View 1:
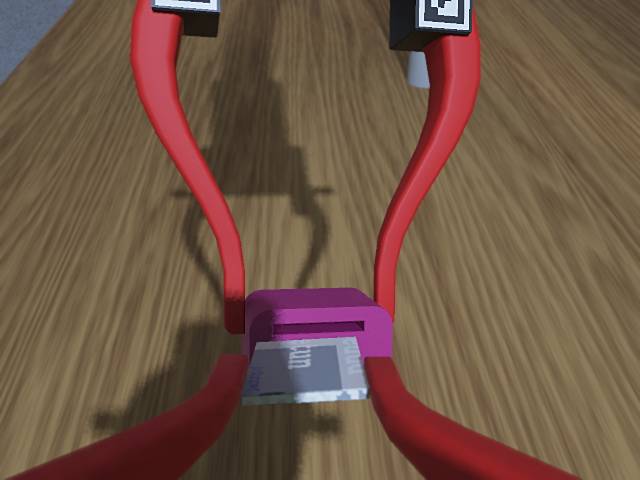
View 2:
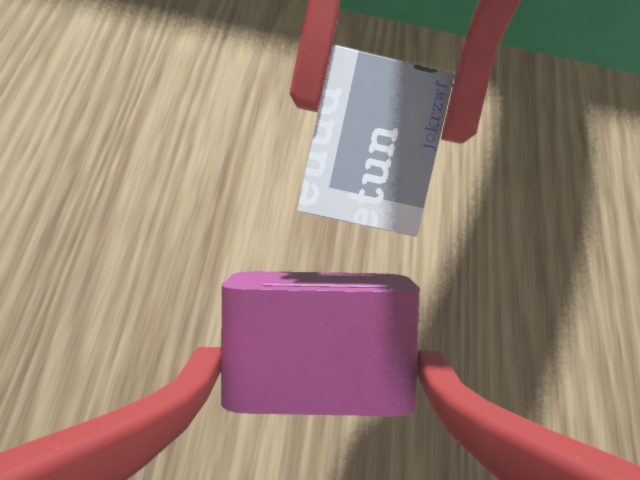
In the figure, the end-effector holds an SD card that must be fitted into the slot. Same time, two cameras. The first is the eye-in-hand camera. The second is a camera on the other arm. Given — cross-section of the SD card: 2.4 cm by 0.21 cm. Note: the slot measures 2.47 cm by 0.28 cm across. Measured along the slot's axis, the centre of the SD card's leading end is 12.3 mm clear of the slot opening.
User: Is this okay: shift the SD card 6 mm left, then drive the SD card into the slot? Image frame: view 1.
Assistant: No. That move goes the wrong way. Swing the SD card's back end 11 degrees right, pivoting on its leading end. Roll it 4 degrees clockwise, as seen from its back end. Move the SD card 6 mm right. Then slide it straight in.
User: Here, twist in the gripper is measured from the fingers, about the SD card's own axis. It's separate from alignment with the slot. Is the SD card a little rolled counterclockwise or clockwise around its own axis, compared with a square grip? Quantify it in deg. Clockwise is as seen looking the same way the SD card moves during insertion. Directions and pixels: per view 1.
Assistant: 4 degrees counterclockwise
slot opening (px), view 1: (319, 328)
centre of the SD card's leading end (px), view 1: (306, 343)
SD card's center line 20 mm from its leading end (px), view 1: (305, 373)
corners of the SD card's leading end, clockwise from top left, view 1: (256, 342), (355, 336), (355, 344), (257, 350)
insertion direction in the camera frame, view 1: [-0.21, -0.13, 0.97]
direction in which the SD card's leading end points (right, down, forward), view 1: [-0.02, -0.13, 0.99]
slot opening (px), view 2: (325, 285)
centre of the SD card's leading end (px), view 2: (357, 224)
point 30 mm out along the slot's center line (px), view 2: (327, 132)
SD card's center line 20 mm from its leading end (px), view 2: (379, 122)
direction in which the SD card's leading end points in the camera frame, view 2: [-0.21, 0.97, 0.08]
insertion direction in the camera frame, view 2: [-0.02, 1.00, 0.08]
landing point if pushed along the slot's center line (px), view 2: (355, 286)
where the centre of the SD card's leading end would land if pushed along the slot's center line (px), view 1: (297, 329)
